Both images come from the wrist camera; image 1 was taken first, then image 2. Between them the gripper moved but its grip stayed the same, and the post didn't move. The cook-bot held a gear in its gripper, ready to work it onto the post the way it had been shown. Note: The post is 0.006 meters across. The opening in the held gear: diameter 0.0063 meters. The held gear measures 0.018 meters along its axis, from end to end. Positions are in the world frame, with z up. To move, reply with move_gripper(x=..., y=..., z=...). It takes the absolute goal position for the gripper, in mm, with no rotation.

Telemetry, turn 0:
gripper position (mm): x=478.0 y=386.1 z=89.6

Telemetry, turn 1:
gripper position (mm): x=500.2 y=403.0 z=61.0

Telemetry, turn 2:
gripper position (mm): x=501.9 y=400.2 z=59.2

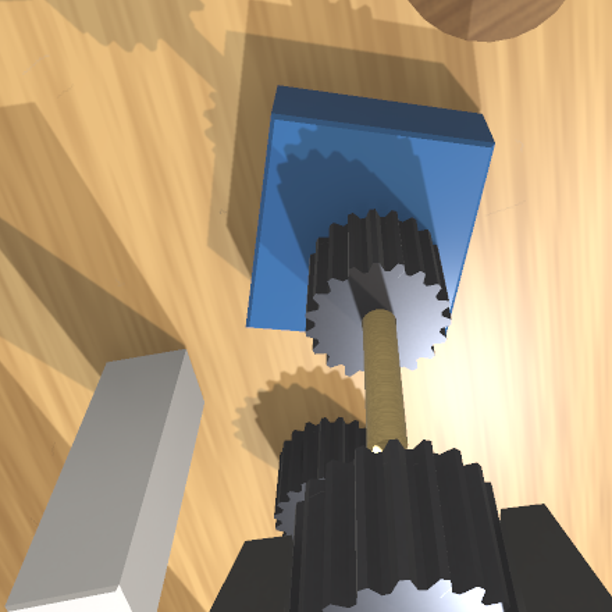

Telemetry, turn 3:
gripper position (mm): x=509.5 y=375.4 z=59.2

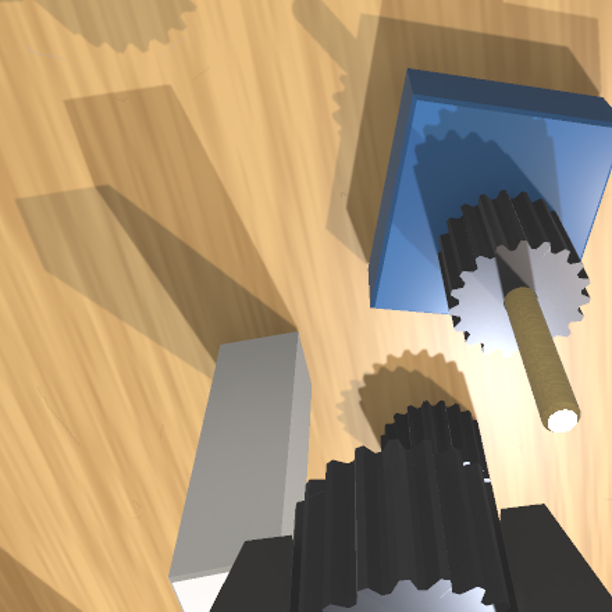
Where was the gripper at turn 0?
x=478.0 y=386.1 z=89.6
